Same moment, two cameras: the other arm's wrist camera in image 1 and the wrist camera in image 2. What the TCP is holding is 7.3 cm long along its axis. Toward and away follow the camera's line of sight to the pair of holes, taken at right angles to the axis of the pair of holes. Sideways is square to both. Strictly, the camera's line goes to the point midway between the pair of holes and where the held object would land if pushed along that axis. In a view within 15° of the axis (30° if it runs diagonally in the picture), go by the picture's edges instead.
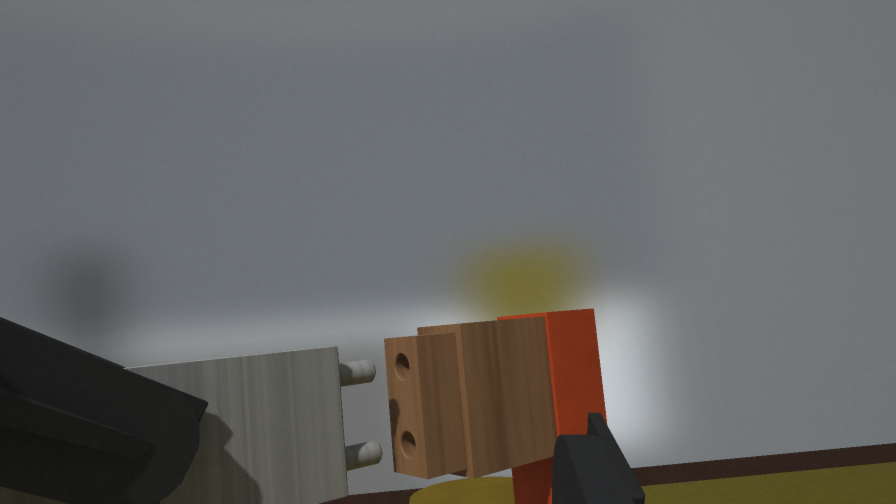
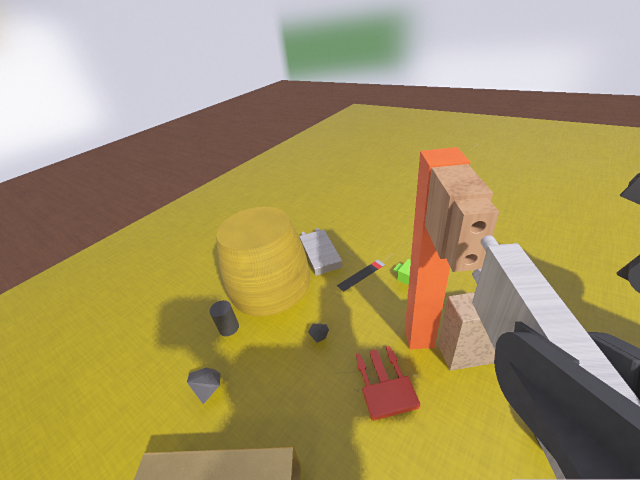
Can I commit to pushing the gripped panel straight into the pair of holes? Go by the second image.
Yes. It's lined up and straight, so slide it straight in.

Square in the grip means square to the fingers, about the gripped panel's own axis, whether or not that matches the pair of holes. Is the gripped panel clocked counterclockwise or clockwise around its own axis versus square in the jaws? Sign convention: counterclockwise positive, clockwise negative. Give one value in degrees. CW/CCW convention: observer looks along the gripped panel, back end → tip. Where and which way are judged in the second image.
+6.3
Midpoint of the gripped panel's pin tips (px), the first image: (374, 410)
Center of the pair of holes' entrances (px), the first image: (404, 405)
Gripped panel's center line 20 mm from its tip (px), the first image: (291, 425)
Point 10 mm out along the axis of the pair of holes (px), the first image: (367, 412)
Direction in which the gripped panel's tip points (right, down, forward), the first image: [0.79, 0.00, 0.61]
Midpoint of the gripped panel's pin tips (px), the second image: (481, 256)
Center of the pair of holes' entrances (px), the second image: (474, 244)
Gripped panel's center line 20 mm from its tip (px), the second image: (503, 292)
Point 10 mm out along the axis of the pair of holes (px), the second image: (483, 259)
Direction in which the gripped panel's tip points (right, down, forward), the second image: [0.01, -0.62, 0.79]
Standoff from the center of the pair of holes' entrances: 8 mm
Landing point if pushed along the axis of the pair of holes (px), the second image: (474, 244)
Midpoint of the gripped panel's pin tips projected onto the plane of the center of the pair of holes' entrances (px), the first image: (404, 405)

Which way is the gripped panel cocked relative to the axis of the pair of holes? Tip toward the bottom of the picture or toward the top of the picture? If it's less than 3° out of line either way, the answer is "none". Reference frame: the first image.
none
